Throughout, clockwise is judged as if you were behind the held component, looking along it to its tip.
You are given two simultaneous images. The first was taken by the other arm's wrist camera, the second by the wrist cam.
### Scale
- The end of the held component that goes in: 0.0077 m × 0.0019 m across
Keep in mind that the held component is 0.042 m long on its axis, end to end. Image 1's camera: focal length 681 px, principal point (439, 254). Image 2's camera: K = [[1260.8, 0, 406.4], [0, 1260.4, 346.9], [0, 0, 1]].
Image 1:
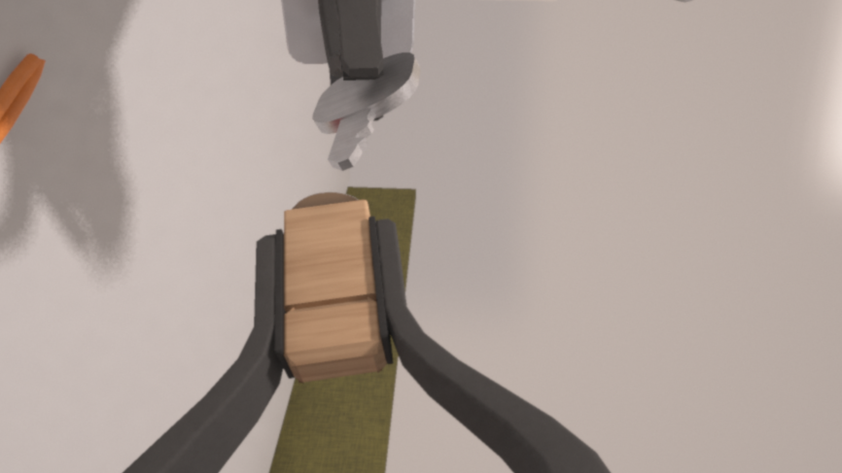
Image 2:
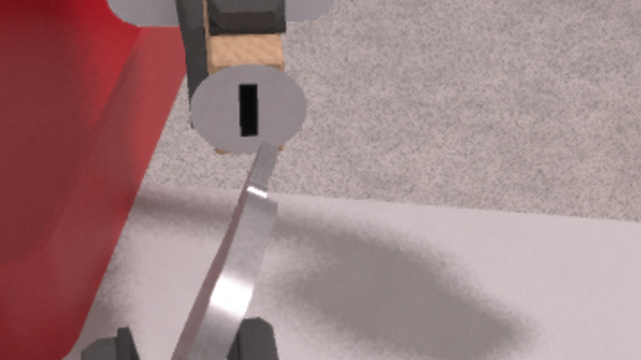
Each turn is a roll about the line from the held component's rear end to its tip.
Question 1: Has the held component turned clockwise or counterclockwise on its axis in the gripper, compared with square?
Clockwise

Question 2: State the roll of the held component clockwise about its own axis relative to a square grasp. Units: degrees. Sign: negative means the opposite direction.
29

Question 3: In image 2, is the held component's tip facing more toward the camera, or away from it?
Away
